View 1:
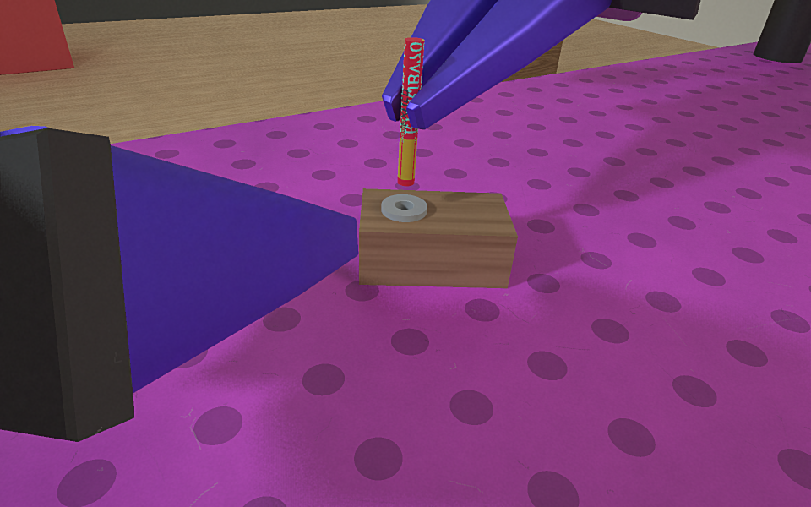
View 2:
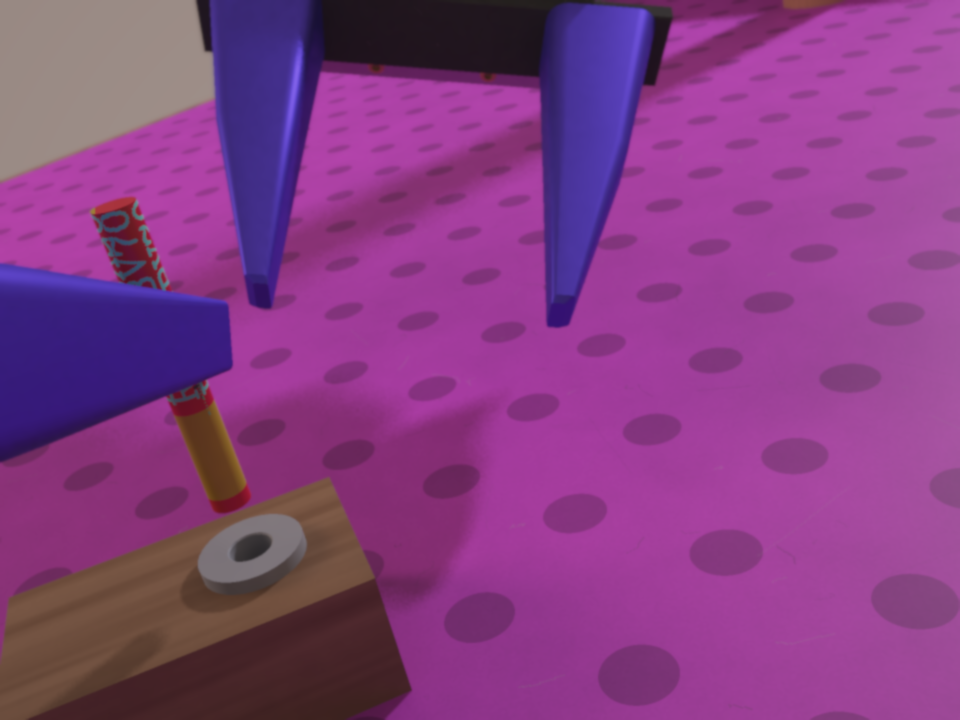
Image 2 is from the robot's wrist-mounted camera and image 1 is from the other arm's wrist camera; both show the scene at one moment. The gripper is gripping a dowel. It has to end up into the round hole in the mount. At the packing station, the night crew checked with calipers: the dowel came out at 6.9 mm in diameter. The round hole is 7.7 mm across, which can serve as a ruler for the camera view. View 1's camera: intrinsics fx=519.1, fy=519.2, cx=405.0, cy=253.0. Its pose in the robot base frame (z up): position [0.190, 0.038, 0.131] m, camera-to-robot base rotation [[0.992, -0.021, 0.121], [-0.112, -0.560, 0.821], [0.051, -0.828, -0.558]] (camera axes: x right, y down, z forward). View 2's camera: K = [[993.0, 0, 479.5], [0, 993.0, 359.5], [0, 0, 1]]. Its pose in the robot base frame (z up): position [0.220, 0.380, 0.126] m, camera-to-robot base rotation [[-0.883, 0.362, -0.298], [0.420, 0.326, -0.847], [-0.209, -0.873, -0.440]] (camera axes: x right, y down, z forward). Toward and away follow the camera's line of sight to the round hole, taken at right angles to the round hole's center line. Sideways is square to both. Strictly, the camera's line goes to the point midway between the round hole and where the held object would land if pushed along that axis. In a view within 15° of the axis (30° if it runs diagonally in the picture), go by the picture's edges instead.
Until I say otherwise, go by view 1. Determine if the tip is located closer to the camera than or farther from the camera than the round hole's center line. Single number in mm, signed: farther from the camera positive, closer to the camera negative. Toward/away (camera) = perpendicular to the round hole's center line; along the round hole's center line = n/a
0
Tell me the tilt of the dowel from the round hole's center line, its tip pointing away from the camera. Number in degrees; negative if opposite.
0
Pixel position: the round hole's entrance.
(404, 204)
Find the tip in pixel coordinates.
(405, 182)
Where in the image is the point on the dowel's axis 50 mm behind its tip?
(413, 52)
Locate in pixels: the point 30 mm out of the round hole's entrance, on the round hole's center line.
(408, 135)
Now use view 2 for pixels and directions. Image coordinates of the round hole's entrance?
(250, 546)
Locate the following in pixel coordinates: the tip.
(231, 501)
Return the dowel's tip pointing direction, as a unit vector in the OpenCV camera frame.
[0.21, 0.87, 0.44]
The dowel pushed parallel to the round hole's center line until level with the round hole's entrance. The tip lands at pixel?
(249, 547)
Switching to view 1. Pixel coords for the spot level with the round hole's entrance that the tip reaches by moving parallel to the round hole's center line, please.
(404, 204)
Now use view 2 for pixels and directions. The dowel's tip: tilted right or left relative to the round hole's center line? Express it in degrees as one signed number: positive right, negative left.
0
